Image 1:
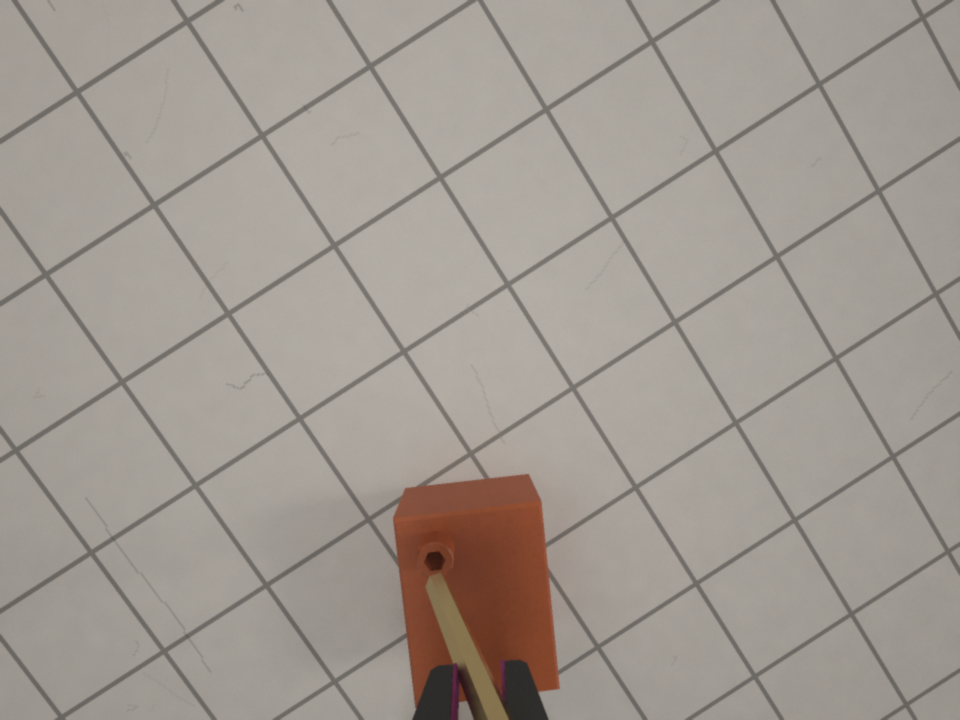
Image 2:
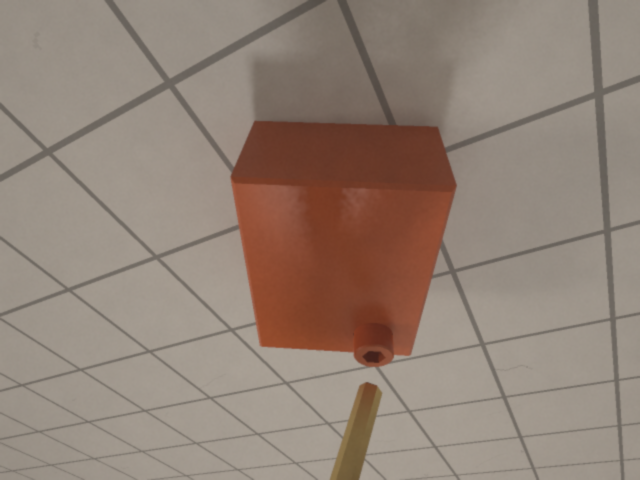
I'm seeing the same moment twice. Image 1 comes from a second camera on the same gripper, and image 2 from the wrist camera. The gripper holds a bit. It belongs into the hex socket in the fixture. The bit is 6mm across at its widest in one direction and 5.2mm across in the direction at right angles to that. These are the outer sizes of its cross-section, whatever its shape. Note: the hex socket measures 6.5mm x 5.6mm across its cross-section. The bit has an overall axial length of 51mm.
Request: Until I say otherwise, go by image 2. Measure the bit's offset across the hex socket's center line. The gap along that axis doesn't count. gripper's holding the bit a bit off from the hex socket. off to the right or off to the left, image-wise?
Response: to the left

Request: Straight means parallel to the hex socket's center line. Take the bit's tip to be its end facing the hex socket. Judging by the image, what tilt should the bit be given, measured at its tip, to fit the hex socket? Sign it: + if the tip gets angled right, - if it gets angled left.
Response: -17°

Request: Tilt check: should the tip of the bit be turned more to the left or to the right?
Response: left

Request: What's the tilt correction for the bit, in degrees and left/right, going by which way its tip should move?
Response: 17° left

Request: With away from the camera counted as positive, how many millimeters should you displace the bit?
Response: 1 mm
